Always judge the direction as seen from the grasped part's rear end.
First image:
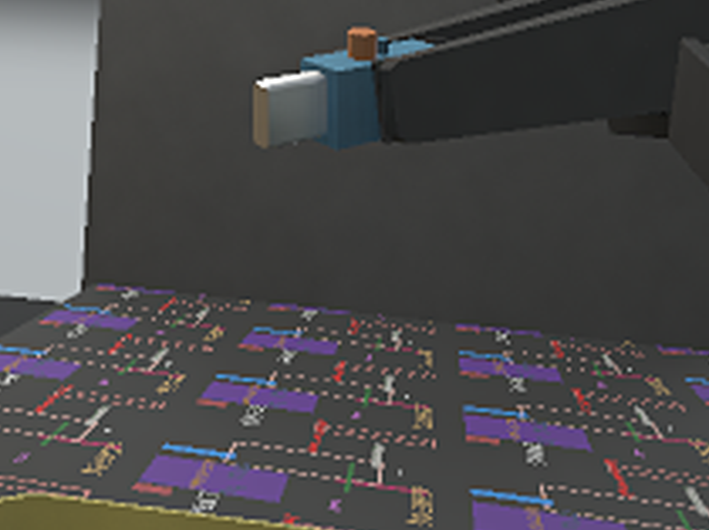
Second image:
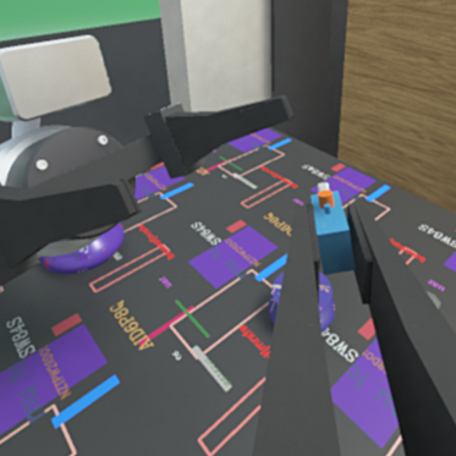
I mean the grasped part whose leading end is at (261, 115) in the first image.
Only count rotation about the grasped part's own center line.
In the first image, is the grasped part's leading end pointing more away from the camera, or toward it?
toward

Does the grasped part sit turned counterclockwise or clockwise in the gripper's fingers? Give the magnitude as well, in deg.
11° counterclockwise

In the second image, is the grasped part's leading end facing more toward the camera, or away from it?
away

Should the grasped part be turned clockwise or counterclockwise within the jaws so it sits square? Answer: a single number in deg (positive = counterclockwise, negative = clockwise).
-11
